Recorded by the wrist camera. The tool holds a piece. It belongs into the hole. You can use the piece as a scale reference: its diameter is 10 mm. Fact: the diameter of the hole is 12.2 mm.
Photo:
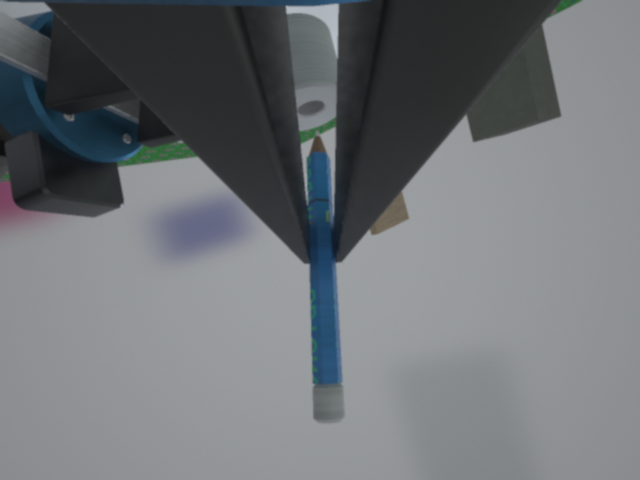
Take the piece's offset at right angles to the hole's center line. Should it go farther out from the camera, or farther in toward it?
Farther out from the camera, 2.7 mm.
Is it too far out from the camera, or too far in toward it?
Too far in toward the camera, 2.7 mm.
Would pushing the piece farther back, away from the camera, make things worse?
No
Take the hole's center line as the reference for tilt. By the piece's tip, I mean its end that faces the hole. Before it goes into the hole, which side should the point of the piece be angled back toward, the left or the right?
It should be angled back toward the left.
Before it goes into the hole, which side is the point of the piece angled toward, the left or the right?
It's angled toward the right.
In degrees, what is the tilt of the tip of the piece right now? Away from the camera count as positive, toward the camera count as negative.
+15°
